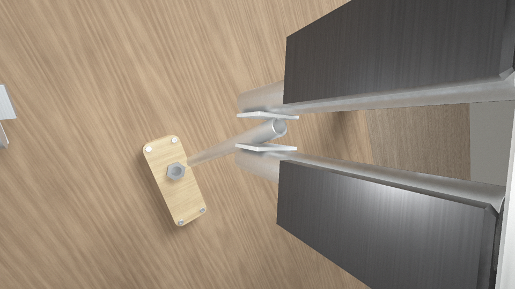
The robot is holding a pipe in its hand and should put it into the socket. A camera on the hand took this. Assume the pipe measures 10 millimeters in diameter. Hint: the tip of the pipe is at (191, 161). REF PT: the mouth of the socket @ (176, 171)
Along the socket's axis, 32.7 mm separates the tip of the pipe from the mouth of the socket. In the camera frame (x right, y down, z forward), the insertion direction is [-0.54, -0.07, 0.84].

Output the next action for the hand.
Swing the pipe's rear end 7° left and 16° toward the bottom of the picture, pivoting on its tip. Shift the pipe 8.0 mm left and 14.7 mm toward the bottom of the picture. Then guide it straight in.
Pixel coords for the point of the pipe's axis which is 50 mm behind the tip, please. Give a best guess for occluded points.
(215, 152)
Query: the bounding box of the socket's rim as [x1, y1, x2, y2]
[171, 166, 181, 176]
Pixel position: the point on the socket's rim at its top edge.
(176, 166)
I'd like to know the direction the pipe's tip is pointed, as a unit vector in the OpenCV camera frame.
[-0.61, 0.22, 0.76]
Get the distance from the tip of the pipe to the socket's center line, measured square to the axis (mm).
16.8 mm
